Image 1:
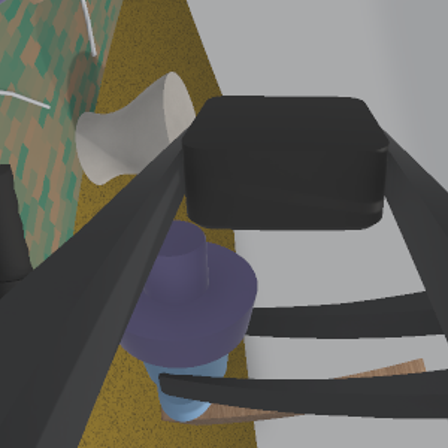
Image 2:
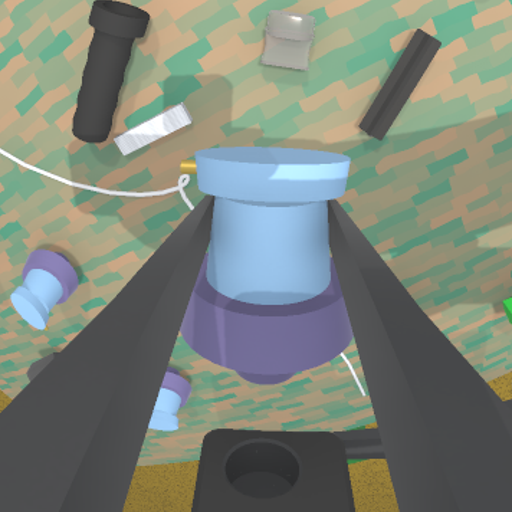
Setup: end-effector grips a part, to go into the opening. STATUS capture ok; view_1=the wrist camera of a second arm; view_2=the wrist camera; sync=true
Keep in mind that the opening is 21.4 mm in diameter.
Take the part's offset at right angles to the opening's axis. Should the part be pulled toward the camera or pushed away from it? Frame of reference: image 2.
pulled

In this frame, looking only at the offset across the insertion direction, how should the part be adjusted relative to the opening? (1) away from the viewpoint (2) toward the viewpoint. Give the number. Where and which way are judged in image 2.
2

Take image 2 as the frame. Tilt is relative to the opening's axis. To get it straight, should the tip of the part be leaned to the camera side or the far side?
Lean it 1.6° to the far side.

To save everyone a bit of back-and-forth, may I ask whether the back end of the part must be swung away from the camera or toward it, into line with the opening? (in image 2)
Toward

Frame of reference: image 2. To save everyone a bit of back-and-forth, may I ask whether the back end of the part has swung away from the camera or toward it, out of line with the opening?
Away
